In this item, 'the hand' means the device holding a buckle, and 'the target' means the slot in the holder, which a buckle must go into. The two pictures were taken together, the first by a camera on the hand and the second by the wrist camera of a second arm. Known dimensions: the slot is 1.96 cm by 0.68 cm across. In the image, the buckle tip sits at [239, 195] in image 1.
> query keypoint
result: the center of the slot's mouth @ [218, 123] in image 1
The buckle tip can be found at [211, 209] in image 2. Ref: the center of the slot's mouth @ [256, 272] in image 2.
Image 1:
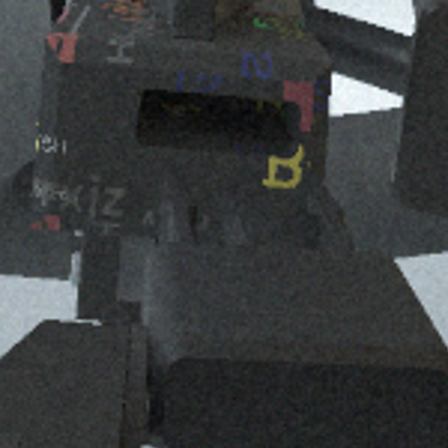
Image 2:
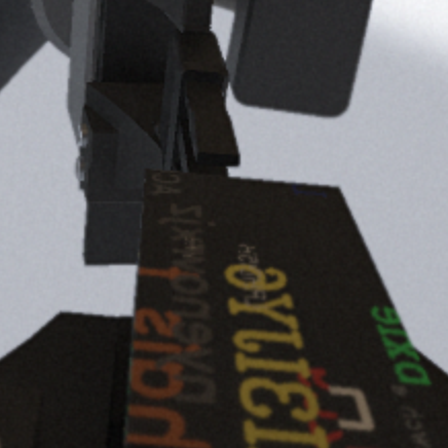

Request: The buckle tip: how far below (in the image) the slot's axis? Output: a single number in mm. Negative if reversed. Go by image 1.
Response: 5.4
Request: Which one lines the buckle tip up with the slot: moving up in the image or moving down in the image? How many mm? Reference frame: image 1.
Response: 5.4 mm up
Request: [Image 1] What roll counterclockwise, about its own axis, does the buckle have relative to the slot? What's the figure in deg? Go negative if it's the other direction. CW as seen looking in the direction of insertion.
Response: 1
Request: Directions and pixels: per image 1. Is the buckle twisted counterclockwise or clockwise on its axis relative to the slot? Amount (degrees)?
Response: 1° counterclockwise
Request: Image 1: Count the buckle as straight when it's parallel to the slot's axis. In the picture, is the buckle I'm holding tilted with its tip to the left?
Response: Yes
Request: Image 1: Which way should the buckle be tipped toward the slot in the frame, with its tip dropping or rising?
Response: dropping
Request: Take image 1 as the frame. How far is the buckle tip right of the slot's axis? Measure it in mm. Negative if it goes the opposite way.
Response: 1.9
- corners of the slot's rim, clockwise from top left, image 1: [138, 87], [302, 101], [298, 159], [134, 145]
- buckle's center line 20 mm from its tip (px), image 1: [263, 270]
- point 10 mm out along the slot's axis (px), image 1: [221, 143]
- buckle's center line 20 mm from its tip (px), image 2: [198, 142]
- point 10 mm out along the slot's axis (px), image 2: [248, 231]
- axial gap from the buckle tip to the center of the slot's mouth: 10.8 mm
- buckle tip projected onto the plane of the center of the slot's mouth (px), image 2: [216, 251]
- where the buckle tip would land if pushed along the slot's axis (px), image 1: [234, 169]
